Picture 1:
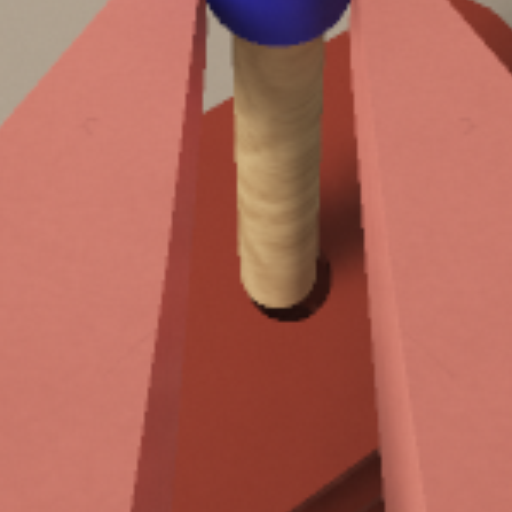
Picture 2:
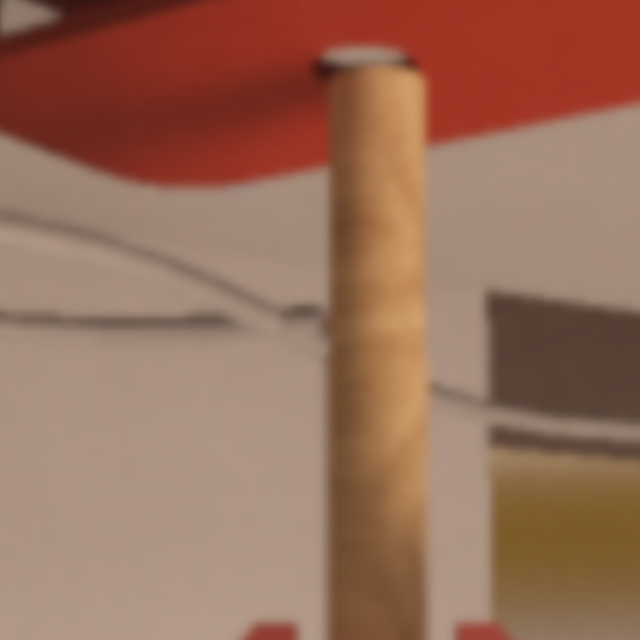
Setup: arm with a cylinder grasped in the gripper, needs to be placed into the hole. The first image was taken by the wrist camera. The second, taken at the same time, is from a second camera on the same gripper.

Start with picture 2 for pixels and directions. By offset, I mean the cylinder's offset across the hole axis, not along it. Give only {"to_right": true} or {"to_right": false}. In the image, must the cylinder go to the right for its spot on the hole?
{"to_right": false}
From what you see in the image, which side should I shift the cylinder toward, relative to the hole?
The left
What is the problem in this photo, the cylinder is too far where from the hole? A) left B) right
B
